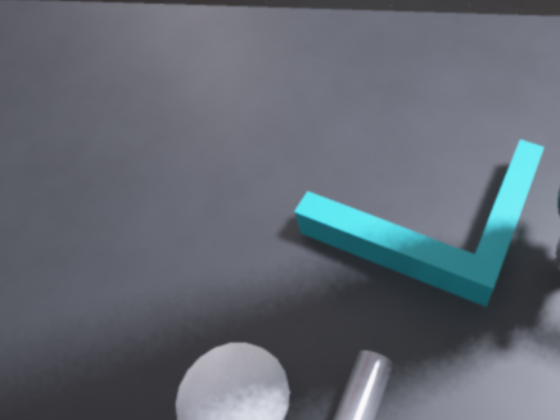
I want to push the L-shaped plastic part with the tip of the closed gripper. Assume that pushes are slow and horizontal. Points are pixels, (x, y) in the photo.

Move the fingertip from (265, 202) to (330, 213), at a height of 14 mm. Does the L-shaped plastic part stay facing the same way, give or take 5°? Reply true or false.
true
